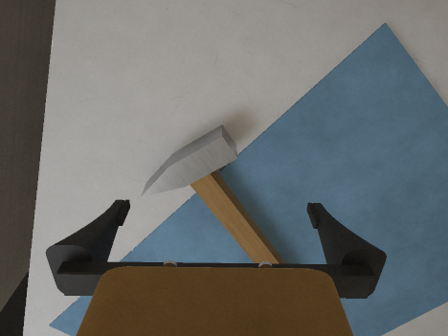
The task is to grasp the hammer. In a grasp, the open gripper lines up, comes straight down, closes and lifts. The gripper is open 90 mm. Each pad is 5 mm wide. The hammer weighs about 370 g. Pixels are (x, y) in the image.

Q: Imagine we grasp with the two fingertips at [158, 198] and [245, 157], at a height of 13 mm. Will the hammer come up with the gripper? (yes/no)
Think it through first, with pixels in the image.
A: Way in: clear.
The fingers overlap it by 4 mm from their tips.
Width at the pads: 21 mm
Once gripped, the pads press on it head-on.
Weight: about 370 g
Center of mass: [204, 175], 2 mm horizontally from the middle of where it's gripped
The pads can hold that.
Answer: yes
